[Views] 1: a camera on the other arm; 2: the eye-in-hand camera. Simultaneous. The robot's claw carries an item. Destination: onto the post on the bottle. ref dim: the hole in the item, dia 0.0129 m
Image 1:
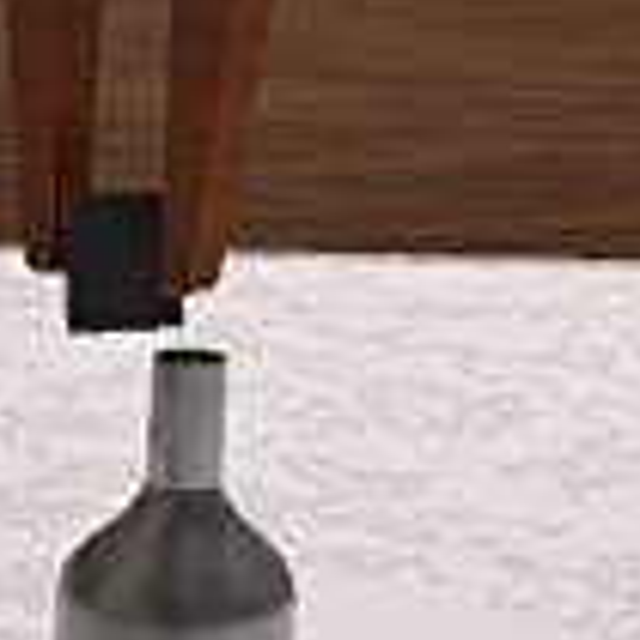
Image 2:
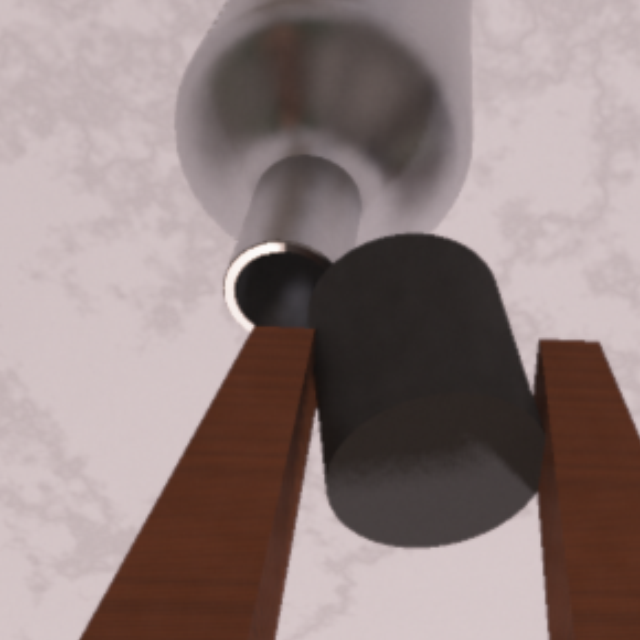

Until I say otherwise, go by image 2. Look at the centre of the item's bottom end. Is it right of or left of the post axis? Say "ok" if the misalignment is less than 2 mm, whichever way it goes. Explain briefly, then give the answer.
Leading end at (404, 308), post at (284, 294)
Gap along the axis ≈ 2.0 mm
Pushed straight on, it lands at (405, 297)
Its miss has a component of 119.7 px right
Scale that way ≈ 10.77 px/mm
Offset = 119.7 / 10.77 = 11.1 mm
Final answer: right
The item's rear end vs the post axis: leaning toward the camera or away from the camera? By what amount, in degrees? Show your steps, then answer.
Leading end at (404, 308)
20 mm back along its center line: (438, 470)
If it were straight, that would be at (392, 449)
The difference has a component of 18.3 px away from the camera
At about 9.99 px/mm, that's 18.3 / 9.99 = 1.8 mm
Its rear end leans asin(1.8 / 20) = 5° that way, so its leading end points toward the camera
Final answer: away, 5°
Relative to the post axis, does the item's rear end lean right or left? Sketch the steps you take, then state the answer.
Leading end at (404, 308)
20 mm back along its center line: (438, 470)
If it were straight, that would be at (392, 449)
The difference has a component of 50.4 px right
At about 12.82 px/mm, that's 50.4 / 12.82 = 3.9 mm
Its rear end leans asin(3.9 / 20) = 11° that way, so its leading end points left
Final answer: right
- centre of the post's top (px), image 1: (190, 355)
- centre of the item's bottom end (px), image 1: (125, 331)
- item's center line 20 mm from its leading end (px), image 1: (121, 199)
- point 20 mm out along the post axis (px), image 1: (198, 222)
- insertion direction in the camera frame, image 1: [-0.06, 1.00, 0.08]
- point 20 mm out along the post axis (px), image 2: (248, 431)
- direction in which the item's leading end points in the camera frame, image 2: [-0.21, -0.61, 0.77]
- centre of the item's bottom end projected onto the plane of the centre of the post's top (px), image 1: (125, 344)
